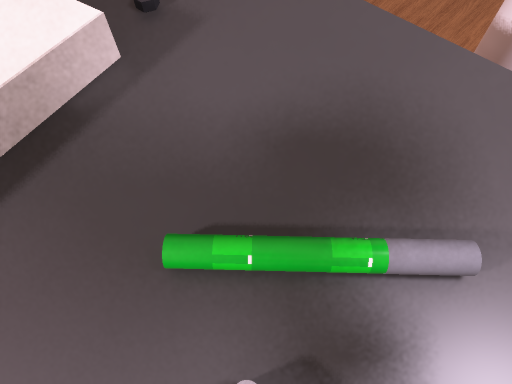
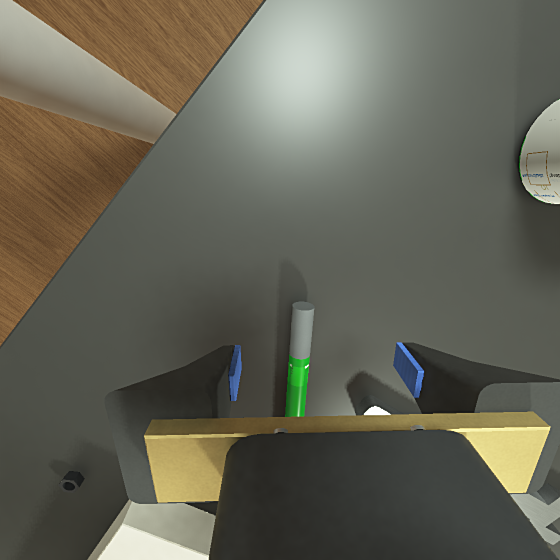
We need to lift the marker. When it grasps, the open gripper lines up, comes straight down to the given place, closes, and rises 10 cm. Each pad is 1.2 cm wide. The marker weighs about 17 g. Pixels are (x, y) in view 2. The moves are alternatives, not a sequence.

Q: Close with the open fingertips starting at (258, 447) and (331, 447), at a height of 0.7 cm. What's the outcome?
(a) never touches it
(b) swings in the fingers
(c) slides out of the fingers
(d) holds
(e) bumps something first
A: d

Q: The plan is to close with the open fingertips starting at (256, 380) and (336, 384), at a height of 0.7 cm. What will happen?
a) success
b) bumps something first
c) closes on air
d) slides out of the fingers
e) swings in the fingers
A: a

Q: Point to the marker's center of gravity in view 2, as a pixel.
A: (297, 384)

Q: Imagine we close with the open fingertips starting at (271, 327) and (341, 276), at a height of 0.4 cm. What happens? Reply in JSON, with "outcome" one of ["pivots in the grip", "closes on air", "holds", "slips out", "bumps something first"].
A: {"outcome": "slips out"}

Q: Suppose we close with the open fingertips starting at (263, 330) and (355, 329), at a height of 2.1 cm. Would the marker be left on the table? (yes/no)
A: yes

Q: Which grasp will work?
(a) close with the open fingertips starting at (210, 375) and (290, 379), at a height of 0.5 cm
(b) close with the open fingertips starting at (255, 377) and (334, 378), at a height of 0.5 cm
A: (b)

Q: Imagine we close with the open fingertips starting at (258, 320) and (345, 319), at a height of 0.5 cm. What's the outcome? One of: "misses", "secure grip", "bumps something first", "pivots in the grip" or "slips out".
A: secure grip

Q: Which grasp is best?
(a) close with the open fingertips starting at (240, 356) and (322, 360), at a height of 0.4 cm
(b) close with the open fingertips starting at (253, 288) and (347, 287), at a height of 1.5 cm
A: (a)

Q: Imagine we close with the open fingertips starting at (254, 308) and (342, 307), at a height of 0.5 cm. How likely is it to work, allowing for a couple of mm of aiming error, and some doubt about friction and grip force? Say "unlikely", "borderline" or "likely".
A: likely
